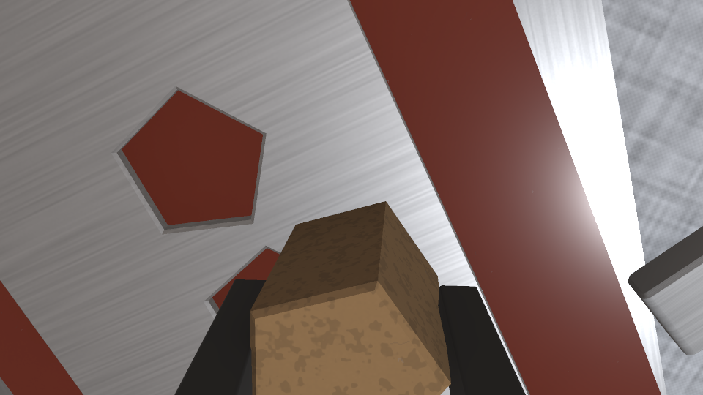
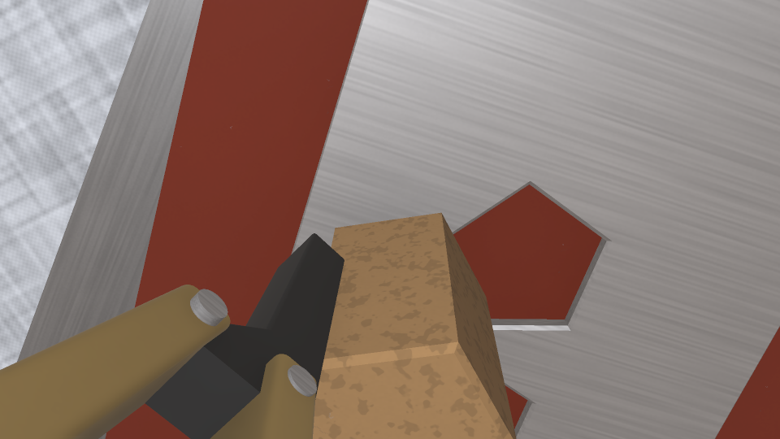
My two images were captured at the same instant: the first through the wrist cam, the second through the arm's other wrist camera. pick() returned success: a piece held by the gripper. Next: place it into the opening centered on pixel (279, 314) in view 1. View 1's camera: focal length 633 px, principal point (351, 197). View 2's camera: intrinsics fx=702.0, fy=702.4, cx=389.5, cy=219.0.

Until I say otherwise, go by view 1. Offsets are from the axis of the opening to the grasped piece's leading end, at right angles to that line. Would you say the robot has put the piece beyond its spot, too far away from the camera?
No

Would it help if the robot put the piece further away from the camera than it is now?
Yes

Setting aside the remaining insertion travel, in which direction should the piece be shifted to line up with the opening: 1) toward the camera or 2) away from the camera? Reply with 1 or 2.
2

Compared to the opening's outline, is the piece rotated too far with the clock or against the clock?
with

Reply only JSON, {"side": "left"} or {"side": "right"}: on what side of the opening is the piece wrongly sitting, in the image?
{"side": "right"}

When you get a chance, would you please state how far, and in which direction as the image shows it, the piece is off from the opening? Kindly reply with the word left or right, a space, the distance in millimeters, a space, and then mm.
right 20 mm

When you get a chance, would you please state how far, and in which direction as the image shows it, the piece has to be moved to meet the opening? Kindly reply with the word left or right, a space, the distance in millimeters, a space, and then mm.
left 20 mm

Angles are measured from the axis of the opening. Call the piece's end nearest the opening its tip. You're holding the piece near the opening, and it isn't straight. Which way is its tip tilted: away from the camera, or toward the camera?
away

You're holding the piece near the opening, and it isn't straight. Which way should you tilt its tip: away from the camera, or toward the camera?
toward

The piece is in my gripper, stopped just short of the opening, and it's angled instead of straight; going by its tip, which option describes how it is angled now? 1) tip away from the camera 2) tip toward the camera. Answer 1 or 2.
1

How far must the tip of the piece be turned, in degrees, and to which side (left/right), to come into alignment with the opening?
4 degrees, left
